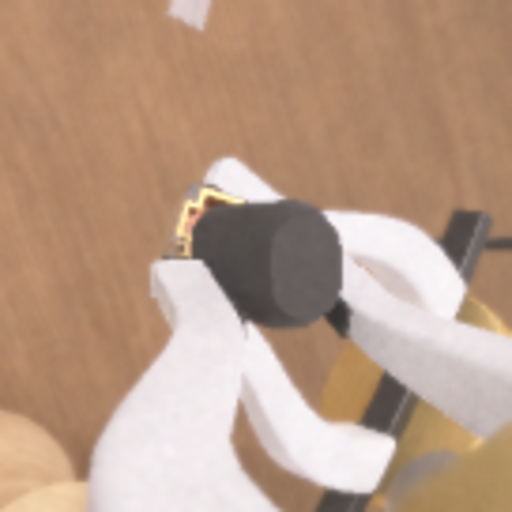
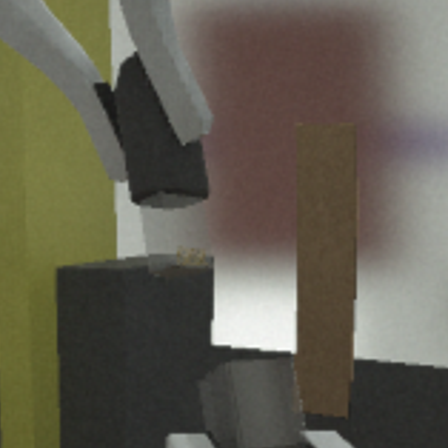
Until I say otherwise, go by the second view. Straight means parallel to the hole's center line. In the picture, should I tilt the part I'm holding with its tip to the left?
No

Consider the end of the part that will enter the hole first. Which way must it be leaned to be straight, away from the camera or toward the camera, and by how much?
Toward the camera, 11°

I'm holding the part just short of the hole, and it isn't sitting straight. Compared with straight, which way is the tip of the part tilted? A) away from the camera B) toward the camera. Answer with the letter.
A

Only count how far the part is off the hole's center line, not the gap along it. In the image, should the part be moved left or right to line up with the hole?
Right

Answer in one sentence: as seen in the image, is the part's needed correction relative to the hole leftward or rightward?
Its needed correction is rightward.
